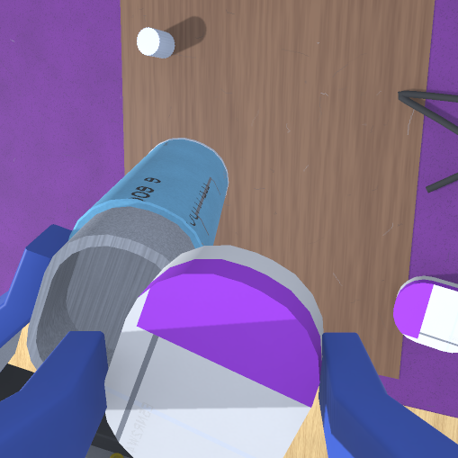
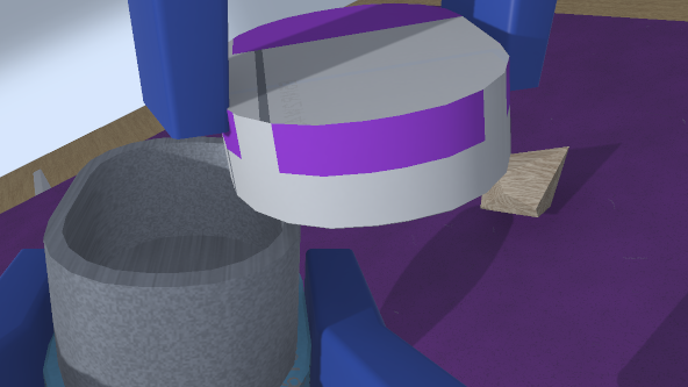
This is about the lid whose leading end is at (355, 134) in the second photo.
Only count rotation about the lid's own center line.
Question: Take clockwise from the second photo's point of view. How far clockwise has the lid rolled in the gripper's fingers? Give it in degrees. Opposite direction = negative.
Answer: +22
